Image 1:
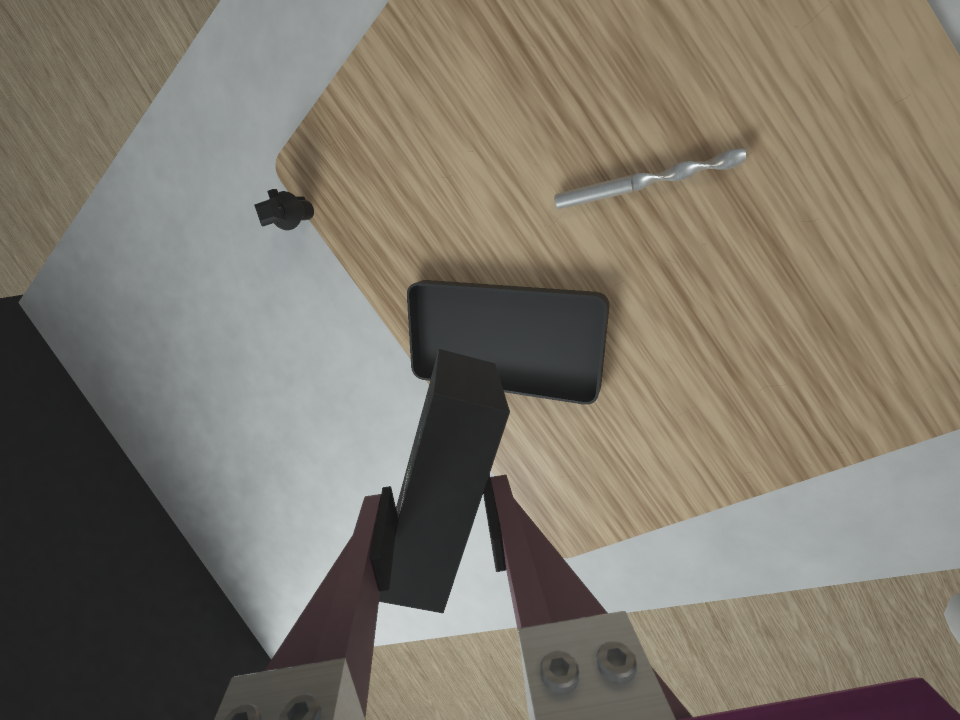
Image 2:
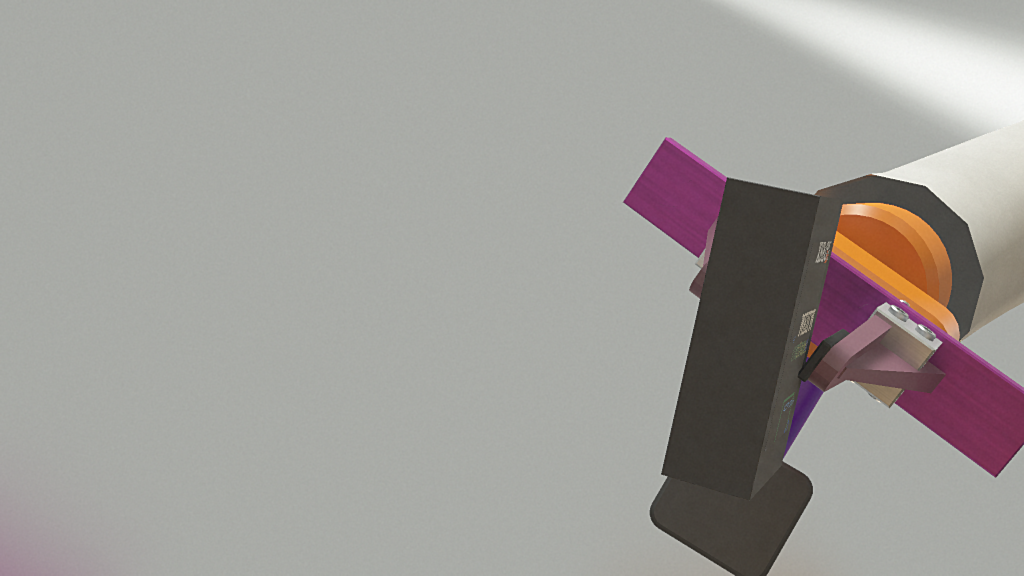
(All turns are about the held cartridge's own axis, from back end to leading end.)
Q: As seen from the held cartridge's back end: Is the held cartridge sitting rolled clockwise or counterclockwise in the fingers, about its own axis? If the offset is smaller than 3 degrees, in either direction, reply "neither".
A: clockwise
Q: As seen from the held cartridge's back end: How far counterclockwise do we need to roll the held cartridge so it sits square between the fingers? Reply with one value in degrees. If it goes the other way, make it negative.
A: 23
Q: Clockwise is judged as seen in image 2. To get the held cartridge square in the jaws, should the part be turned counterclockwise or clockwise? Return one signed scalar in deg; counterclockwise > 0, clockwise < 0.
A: -23
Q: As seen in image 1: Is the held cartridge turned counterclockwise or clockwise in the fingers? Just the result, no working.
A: clockwise
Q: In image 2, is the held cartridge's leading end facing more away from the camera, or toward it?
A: toward
